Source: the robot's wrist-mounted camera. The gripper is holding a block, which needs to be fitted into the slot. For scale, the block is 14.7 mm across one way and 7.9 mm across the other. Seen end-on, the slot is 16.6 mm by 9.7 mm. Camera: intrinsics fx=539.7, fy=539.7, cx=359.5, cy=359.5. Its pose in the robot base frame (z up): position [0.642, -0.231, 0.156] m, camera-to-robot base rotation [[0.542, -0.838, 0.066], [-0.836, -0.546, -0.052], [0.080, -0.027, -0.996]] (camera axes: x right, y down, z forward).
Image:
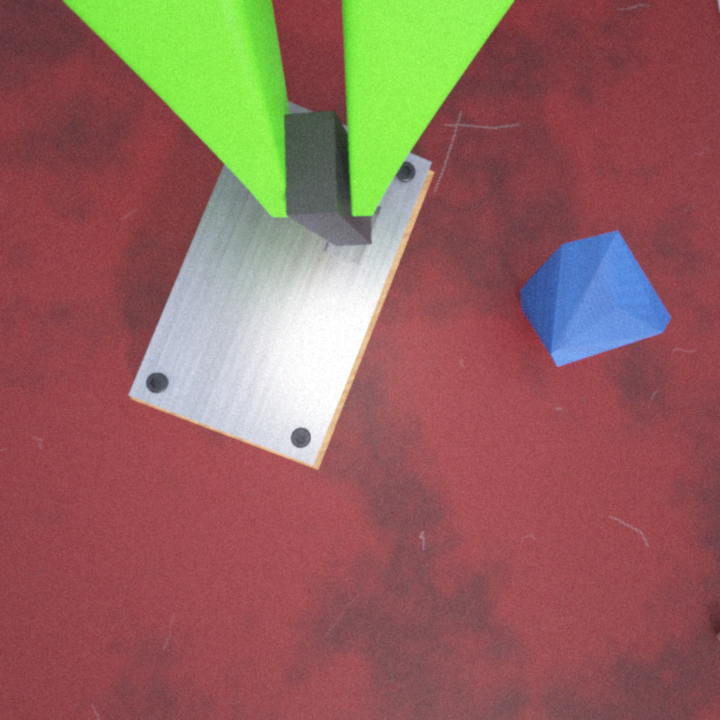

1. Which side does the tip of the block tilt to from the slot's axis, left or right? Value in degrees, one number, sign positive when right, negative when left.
+12

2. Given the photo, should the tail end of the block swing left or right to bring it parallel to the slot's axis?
Right

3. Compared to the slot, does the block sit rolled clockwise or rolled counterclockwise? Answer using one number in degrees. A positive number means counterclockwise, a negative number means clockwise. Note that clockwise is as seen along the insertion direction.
+22

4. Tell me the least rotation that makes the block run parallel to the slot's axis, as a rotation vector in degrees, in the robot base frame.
[8, 13, 0]

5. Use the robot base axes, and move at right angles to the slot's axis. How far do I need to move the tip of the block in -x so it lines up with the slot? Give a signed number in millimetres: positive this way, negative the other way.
-3

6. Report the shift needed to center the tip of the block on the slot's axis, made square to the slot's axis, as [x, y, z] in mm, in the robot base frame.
[2.9, 0.1, 0.0]

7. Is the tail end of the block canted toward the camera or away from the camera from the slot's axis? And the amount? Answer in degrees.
9° toward

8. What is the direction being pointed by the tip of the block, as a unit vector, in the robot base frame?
[0.22, -0.14, -0.96]

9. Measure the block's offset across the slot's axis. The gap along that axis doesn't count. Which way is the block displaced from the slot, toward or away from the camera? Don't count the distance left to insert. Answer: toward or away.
toward
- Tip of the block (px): (353, 210)
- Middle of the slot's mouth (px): (352, 228)
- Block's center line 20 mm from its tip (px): (333, 189)
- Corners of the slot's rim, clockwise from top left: (347, 192), (381, 206), (358, 265), (323, 250)
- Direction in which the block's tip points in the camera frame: [0.16, -0.08, 0.98]
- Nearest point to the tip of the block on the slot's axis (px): (359, 199)
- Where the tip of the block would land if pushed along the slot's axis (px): (347, 238)
